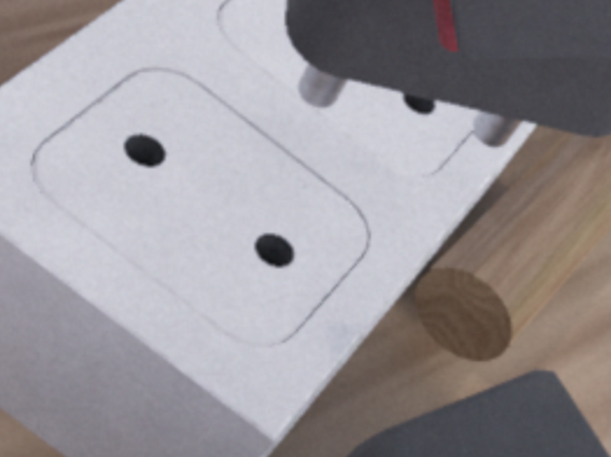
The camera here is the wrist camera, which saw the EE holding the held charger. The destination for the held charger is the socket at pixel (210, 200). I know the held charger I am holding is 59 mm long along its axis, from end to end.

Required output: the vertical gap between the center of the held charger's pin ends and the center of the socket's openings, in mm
31 mm
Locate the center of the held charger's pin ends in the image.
[405, 113]
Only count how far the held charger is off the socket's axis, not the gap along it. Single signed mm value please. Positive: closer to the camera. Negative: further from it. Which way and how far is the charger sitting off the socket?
3
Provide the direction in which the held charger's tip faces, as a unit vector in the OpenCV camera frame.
[-0.45, 0.47, 0.76]
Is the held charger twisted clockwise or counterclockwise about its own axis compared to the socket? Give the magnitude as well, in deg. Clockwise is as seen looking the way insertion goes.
counterclockwise, 31°
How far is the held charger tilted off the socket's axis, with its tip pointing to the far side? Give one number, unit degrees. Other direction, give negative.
11
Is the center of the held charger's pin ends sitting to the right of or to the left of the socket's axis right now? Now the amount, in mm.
right, 13 mm
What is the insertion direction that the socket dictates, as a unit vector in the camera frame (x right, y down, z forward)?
[-0.52, 0.58, 0.62]
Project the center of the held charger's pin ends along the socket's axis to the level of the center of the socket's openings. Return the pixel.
[295, 274]
